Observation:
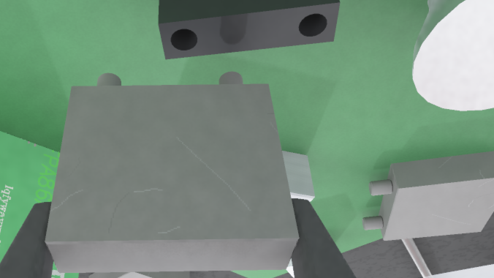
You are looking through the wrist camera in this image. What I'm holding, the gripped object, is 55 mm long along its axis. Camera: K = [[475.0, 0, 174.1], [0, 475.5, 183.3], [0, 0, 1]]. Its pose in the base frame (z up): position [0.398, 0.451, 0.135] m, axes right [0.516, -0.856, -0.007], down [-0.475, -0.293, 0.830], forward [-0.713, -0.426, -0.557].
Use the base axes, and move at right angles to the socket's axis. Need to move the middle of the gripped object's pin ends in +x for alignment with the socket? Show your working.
Move right ≈ 21.2 mm, along [0.59, -0.80, 0.00]
Move away from the camera ≈ -9.8 mm, along [-0.80, -0.59, 0.00]
x: 21.2 × 0.59 + -9.8 × -0.8 = 20.3 mm
Answer: yes
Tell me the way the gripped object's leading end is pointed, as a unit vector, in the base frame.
[-0.06, -0.01, -1.00]
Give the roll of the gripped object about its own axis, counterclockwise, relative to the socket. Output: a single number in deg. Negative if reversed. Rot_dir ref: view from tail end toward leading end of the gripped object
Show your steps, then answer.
Across its leading end, its midline runs from [98, 80] to [241, 79]
Matched to the socket, that would run from [100, 88] to [242, 71]
So it's rolled about 8° clockwise
Answer: -8
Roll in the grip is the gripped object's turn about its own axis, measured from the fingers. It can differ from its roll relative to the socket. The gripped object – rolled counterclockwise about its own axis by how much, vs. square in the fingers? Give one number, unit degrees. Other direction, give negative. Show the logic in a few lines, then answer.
Across its leading end, its midline runs from [98, 80] to [241, 79]
Square in the fingers, that would run from [98, 80] to [241, 79]
So it's rolled about 0°
Answer: 0
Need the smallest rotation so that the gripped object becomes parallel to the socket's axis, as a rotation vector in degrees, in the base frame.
[1, -3, 0]
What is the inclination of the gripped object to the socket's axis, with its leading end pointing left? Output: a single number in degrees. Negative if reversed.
+2
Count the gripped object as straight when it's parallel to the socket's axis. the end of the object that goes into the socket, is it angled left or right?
left
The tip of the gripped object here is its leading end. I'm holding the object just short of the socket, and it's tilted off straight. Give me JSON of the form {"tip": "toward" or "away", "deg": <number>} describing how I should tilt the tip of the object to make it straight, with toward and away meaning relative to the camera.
{"tip": "toward", "deg": 3}
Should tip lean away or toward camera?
toward
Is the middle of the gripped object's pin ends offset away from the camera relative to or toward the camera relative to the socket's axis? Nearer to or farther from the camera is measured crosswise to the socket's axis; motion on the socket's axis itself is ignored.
away
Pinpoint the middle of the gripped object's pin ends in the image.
[170, 80]
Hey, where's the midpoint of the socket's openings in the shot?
[247, 32]
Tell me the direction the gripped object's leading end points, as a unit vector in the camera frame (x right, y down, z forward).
[-0.01, -0.80, 0.60]
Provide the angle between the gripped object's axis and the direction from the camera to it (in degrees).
41°
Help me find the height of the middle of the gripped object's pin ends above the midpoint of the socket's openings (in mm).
5.2 mm
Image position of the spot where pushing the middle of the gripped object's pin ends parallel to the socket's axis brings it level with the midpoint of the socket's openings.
[170, 66]
